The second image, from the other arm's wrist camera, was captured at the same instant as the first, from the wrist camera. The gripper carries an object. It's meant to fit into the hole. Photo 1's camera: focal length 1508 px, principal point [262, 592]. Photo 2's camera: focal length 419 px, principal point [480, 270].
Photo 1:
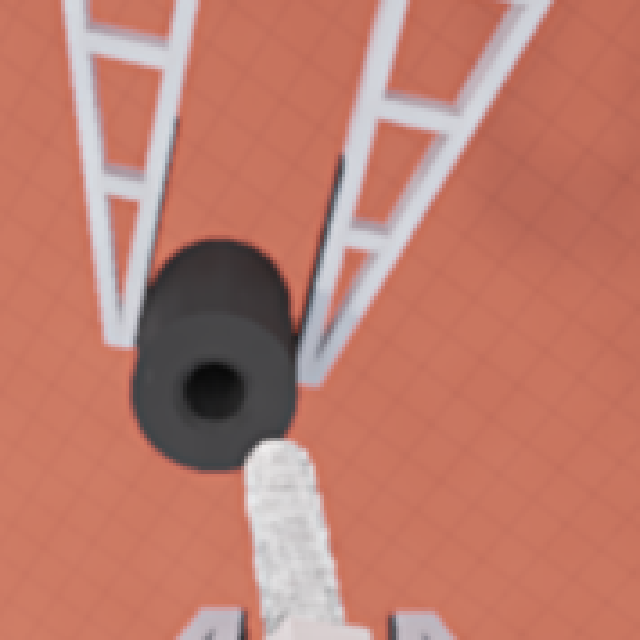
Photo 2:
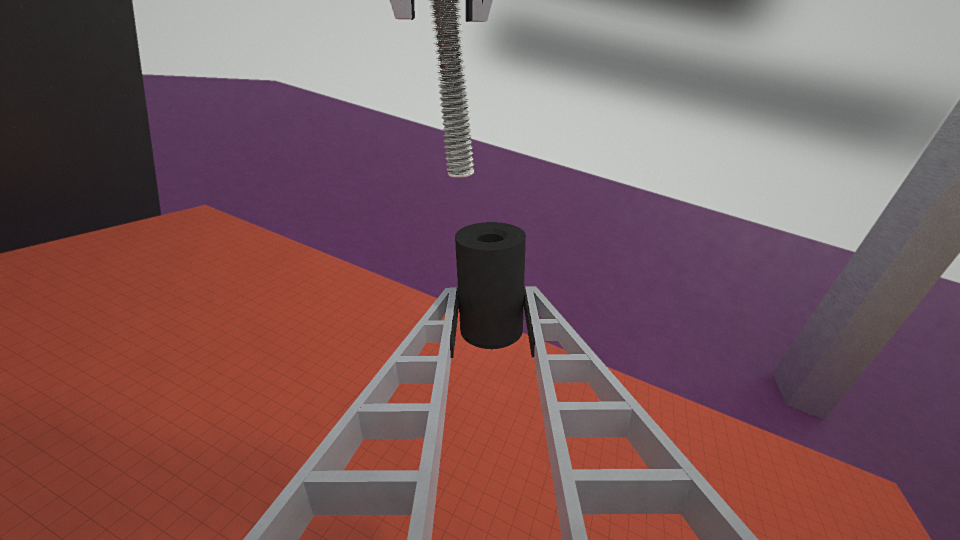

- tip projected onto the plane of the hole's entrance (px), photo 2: [463, 235]
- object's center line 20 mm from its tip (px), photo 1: [290, 544]
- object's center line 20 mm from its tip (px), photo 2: [454, 100]
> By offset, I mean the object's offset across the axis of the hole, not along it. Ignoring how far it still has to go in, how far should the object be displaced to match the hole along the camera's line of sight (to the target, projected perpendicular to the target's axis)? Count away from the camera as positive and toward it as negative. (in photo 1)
-1.8 mm
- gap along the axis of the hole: 19.5 mm
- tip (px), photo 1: [278, 469]
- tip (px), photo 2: [461, 173]
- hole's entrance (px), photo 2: [490, 235]
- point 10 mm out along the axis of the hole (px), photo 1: [212, 424]
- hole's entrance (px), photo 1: [214, 395]
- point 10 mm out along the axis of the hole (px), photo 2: [489, 204]
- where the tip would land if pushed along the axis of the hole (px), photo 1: [276, 409]
